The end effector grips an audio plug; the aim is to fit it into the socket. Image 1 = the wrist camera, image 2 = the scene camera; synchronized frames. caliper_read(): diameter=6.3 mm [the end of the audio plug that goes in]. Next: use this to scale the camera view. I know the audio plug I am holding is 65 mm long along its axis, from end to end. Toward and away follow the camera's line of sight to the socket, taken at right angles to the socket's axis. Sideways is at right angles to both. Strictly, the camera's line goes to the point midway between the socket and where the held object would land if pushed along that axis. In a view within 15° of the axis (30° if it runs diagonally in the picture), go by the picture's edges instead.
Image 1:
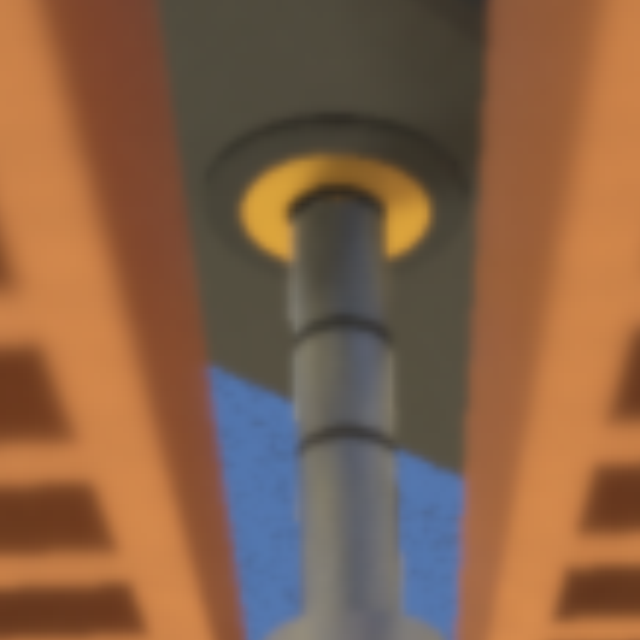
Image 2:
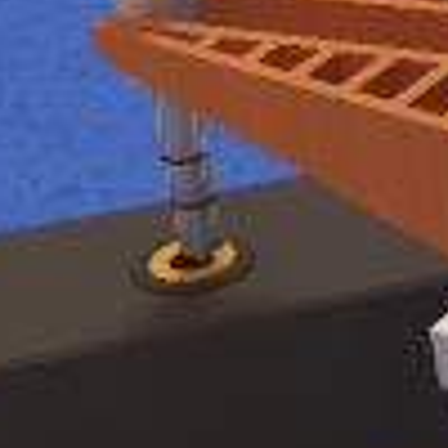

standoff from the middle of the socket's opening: 2.1 mm
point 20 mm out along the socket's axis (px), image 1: [342, 500]
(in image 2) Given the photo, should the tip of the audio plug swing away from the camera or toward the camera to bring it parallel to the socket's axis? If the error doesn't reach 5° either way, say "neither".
neither
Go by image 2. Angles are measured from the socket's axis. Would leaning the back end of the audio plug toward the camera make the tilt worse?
Yes
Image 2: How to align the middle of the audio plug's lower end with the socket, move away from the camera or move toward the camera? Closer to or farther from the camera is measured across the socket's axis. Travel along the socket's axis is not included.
away
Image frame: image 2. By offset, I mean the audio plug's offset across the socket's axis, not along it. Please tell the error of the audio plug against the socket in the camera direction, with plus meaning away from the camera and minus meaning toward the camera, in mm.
-2.0 mm
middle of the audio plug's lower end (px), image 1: [338, 219]
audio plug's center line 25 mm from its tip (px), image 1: [350, 577]
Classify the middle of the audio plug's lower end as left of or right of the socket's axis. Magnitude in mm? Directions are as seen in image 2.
right, 1.8 mm
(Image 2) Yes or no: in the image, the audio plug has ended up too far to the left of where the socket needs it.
No
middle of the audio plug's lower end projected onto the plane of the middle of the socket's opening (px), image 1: [337, 189]
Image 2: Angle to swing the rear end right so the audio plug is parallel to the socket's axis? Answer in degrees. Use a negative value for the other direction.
-2
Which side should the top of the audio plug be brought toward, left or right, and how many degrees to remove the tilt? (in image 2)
Left, 2°
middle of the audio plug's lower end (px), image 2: [202, 251]
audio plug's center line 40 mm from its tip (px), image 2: [157, 7]
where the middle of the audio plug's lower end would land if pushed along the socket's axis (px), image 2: [205, 263]
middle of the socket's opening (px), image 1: [336, 213]
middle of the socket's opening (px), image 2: [191, 259]
